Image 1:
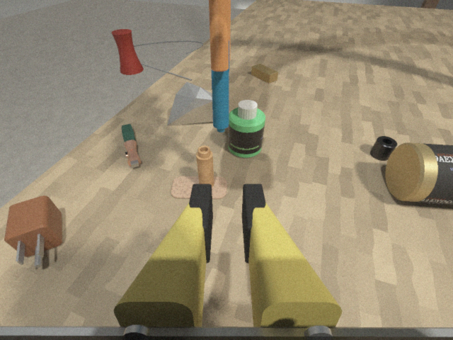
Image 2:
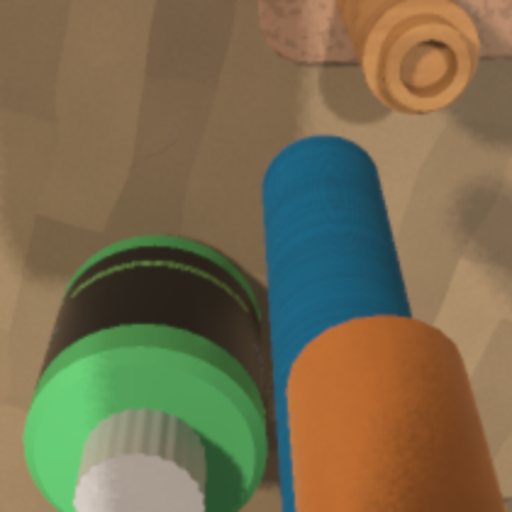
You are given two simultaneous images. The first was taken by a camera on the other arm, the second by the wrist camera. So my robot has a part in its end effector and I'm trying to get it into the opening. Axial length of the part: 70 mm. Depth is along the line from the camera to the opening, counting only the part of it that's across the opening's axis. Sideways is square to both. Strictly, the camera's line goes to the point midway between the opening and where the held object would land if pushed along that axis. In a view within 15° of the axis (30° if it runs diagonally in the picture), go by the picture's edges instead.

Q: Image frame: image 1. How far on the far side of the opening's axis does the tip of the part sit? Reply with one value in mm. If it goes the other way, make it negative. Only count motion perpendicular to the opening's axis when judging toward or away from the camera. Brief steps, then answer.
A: Image 1: leading end at (220, 130), opening at (203, 149)
Image 2: leading end at (317, 166), opening at (429, 69)
Let g be the gap along the axis, d the offset away from image 1's camera, and s the offset to the right in image 1
s ≈ 15.6 mm
In image 1 it looks 14.7 mm out along the axis: 0.77 g + 0.64 d - 0.03 s = 14.7
In image 2 it looks 2.0 mm out along the axis: 0.32 g + 0.83 d - 0.46 s = 2.0
Solving: g = 15.5 mm, d = 5.1 mm
Answer: 5.1

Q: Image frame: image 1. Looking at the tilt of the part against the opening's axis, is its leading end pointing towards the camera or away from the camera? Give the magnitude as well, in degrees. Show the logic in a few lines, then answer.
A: If it were straight, the part would be seen about 55° from end-on
It's seen about 63° from end-on
Its rear end leans 63 - 55 = 8° away from the camera, so its leading end points towards the camera
Answer: towards, 8°

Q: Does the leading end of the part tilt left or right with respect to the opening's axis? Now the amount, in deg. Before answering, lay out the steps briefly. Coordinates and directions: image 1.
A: Leading end at (220, 130)
30 mm back along its center line: (220, 96)
If it were straight, that would be at (220, 98)
The difference has a component of 0.4 px right
At about 1.28 px/mm, that's 0.4 / 1.28 = 0.3 mm
Its rear end leans asin(0.3 / 30) = 1° that way, so its leading end points left
Answer: left, 1°
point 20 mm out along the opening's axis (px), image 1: (202, 130)
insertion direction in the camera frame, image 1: [0.00, 0.71, 0.70]
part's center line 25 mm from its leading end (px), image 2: (336, 292)
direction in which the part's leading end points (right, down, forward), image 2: [-0.01, -0.66, 0.75]
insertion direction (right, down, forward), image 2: [0.00, -0.54, 0.84]
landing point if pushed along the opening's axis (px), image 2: (308, 125)
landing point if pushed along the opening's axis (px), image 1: (221, 144)

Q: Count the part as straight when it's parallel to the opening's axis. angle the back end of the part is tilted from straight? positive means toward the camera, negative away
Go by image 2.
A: -8°

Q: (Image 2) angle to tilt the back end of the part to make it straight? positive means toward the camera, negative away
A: +8°
